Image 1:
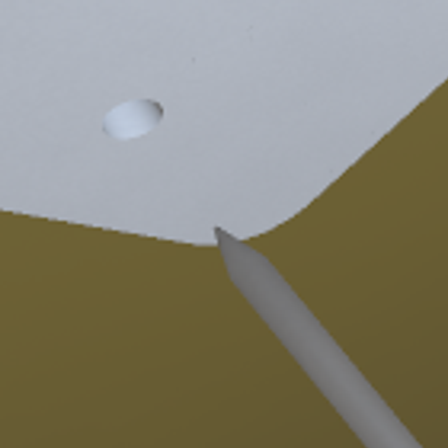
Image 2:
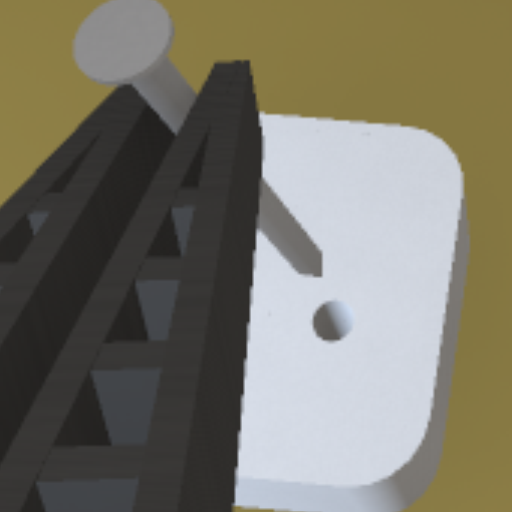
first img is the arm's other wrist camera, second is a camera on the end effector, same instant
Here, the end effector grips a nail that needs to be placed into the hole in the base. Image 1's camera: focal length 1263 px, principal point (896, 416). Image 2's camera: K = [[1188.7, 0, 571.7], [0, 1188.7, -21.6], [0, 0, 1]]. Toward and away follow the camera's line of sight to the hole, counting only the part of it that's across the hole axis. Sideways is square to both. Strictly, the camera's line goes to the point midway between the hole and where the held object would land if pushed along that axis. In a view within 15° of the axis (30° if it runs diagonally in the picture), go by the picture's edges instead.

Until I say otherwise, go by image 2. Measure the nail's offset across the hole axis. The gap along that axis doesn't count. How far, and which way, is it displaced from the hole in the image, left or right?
1.0 mm right

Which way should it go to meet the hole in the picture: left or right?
Left

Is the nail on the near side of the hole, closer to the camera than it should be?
No

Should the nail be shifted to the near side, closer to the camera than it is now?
Yes

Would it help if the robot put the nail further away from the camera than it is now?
No

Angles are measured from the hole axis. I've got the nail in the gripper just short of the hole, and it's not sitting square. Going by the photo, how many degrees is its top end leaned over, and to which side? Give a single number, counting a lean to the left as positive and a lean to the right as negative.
7°
